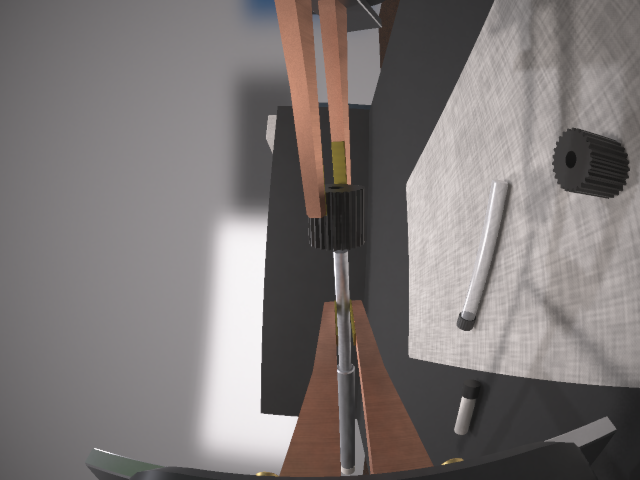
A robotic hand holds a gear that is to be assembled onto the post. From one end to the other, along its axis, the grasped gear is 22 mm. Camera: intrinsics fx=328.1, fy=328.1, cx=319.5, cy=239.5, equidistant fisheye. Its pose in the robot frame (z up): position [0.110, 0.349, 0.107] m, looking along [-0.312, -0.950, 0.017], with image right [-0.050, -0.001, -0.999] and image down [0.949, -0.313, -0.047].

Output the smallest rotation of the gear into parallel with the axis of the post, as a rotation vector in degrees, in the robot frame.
[1, 2, -1]
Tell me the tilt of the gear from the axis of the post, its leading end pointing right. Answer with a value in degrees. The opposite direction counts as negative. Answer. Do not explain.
-2.1
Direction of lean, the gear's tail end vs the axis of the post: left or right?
Right
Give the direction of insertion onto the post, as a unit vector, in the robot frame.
[0.80, -0.59, -0.11]
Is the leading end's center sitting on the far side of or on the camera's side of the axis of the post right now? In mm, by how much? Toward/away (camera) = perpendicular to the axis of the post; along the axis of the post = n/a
Far side, 0.6 mm
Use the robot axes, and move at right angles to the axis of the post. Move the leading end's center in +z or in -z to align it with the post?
-z
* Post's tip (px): [340, 251]
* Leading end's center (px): [336, 241]
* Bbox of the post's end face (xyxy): [333, 248, 347, 253]
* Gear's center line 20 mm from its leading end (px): [336, 193]
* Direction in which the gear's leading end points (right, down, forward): [0.03, 0.95, 0.30]
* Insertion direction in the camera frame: [0.07, 0.95, 0.31]
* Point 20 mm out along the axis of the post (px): [338, 203]
